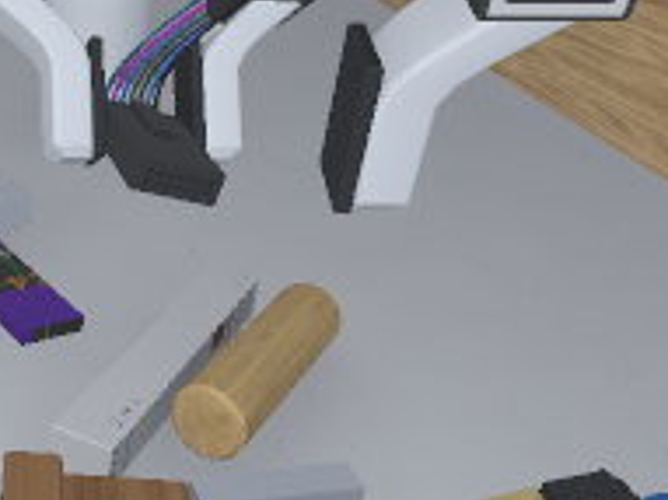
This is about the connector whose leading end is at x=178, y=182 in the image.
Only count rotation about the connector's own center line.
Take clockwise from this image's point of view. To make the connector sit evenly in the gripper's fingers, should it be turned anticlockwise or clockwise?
anticlockwise
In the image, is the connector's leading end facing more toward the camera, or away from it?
toward
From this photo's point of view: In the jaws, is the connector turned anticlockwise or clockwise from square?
clockwise
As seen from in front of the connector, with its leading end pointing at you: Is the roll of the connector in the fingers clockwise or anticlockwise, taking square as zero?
clockwise
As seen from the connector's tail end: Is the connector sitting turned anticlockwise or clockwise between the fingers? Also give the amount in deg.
12° anticlockwise
